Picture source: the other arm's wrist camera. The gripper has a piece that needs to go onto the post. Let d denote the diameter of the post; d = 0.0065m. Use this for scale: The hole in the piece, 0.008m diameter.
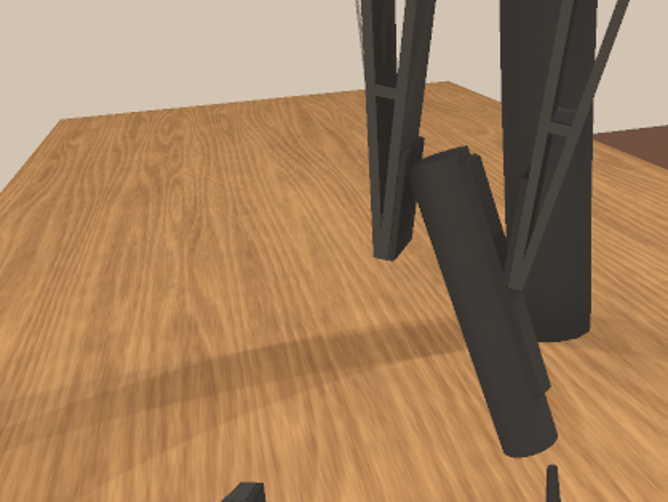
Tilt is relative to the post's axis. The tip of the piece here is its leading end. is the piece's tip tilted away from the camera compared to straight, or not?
no

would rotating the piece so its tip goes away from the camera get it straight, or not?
yes

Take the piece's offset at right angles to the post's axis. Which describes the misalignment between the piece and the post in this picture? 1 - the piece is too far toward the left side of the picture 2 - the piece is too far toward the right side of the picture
1

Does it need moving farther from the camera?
No.

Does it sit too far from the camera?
Yes.

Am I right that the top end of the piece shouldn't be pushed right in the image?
No

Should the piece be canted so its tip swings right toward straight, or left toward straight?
Left
